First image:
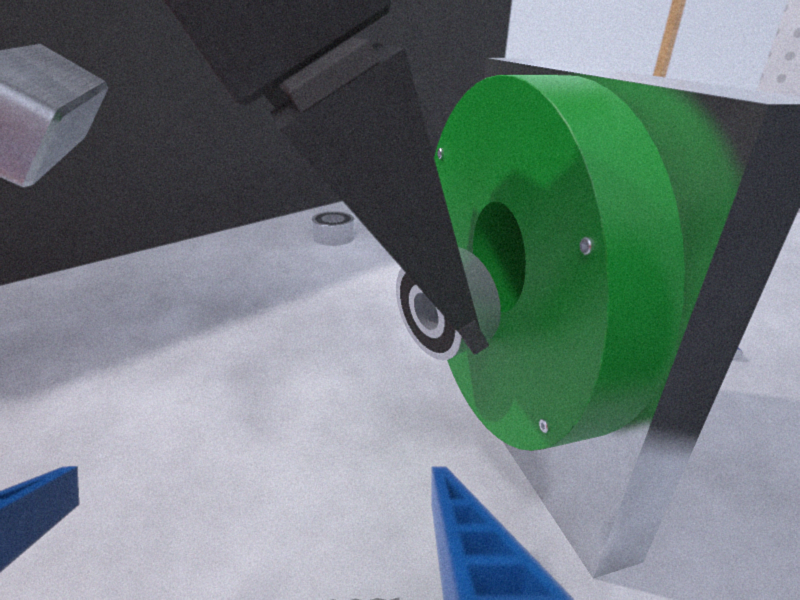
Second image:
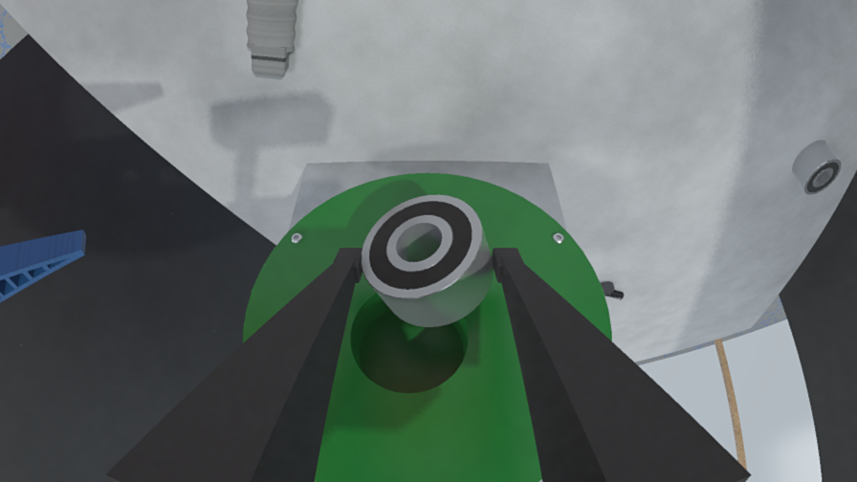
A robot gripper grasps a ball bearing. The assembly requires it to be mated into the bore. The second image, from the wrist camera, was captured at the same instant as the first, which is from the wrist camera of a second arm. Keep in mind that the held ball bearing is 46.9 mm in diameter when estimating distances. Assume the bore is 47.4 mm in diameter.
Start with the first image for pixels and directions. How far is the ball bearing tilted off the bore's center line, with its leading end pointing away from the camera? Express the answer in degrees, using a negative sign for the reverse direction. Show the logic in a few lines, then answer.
If it were straight, the ball bearing would be seen about 67° from end-on
It's seen about 54° from end-on
Its rear end leans 67 - 54 = 13° toward the camera, so its leading end points away from the camera
So: 13
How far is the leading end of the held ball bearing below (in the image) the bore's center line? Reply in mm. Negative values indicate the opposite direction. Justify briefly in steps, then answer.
Leading end at (464, 295), bore at (496, 257)
Gap along the axis ≈ 7.6 mm
Pushed straight in, it lands at (479, 293)
Its miss has a component of 33.7 px down in the image
Scale that way ≈ 2.22 px/mm
Offset = 33.7 / 2.22 = 15.2 mm
So: 15.2
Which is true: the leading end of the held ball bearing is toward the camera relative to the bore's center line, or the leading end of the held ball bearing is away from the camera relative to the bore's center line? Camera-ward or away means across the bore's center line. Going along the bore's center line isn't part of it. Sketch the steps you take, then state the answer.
The first image: leading end at (464, 295), bore at (496, 257)
The second image: leading end at (437, 274), bore at (408, 335)
Let g be the gap along the axis, d the offset away from the first image's camera, and s the offset downward in the first image
s ≈ 15.2 mm
In the first image it looks 16.3 mm out along the axis: 0.89 g + 0.46 d - 0.02 s = 16.3
In the second image it looks 14.6 mm across the axis (right is positive): 0.94 d - 0.35 s = 14.6
Solving: g = 7.7 mm, d = 21.2 mm
So: Away
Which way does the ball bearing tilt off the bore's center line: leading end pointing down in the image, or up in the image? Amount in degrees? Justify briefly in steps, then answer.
Leading end at (464, 295)
20 mm back along its center line: (430, 309)
If it were straight, that would be at (423, 300)
The difference has a component of 9.4 px down in the image
At about 2.21 px/mm, that's 9.4 / 2.21 = 4.3 mm
Its rear end leans asin(4.3 / 20) = 12° that way, so its leading end points up in the image
So: Up, 12°
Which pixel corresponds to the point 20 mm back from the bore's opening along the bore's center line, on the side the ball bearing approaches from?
(453, 261)
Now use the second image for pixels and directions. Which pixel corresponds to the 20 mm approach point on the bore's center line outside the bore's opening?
(406, 315)
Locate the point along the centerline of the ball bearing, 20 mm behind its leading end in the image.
(421, 246)
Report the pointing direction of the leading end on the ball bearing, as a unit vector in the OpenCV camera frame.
[0.31, 0.59, 0.74]
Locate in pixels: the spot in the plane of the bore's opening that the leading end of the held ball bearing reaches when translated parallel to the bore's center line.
(436, 283)
